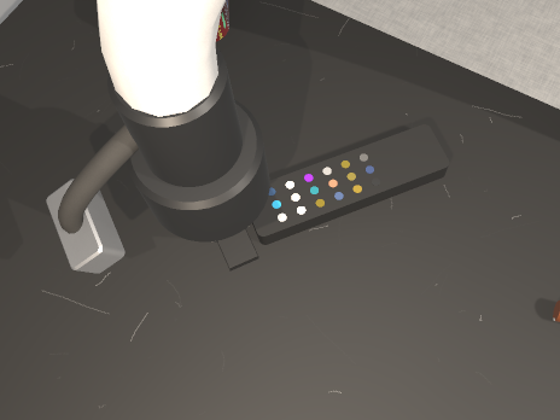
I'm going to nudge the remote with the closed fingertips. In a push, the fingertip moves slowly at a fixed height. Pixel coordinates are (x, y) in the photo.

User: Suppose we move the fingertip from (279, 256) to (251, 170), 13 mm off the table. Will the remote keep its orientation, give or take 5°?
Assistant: No.
